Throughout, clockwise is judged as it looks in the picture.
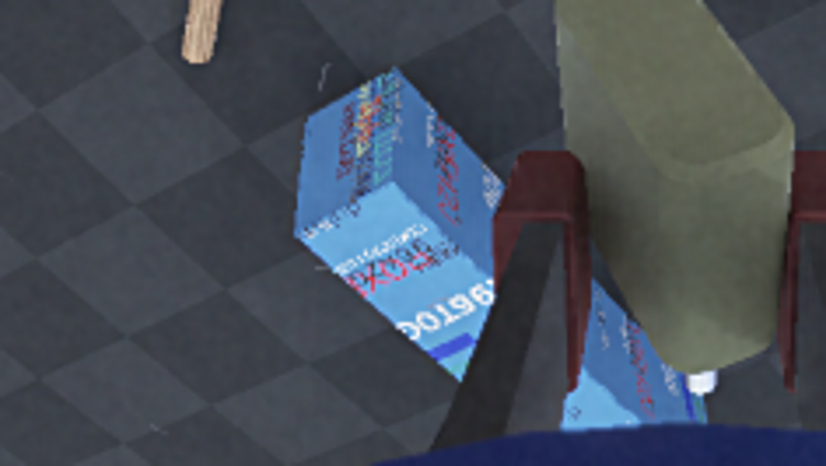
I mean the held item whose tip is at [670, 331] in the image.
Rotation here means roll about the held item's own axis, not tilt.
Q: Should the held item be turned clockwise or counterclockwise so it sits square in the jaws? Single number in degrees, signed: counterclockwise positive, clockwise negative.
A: -25

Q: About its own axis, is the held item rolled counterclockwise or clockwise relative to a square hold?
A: counterclockwise
